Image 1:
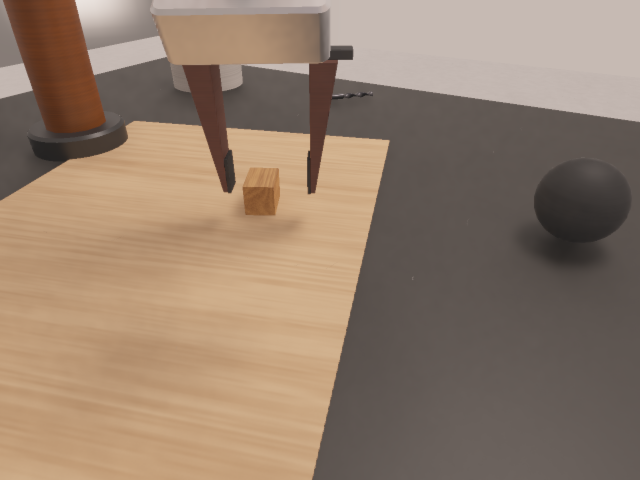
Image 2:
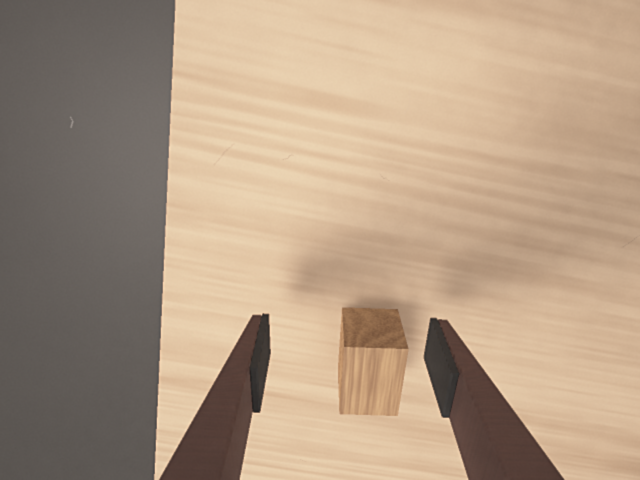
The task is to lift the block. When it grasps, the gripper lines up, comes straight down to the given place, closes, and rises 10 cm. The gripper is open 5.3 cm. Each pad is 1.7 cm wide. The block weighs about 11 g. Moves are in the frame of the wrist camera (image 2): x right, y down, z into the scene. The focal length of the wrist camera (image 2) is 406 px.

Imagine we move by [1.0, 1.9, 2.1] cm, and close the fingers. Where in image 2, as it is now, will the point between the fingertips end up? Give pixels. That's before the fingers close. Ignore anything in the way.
[369, 372]

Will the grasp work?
Yes.

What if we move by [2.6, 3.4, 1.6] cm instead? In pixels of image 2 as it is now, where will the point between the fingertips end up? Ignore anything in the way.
[414, 416]

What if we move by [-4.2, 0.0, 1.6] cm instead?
[234, 325]
